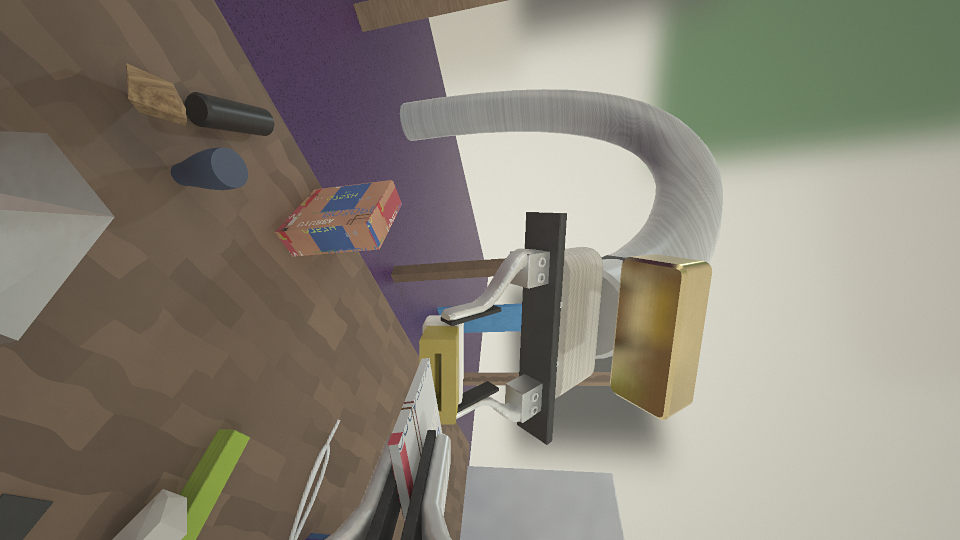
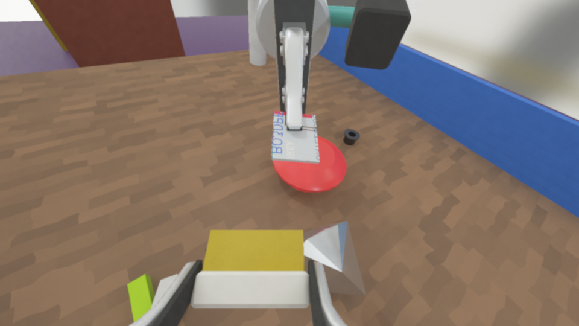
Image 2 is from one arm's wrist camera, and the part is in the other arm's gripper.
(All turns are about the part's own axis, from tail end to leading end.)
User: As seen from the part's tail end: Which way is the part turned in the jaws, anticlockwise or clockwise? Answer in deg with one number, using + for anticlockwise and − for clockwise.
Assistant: 9

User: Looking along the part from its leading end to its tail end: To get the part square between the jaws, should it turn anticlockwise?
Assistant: Yes

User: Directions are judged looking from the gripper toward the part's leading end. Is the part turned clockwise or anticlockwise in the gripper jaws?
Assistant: Anticlockwise
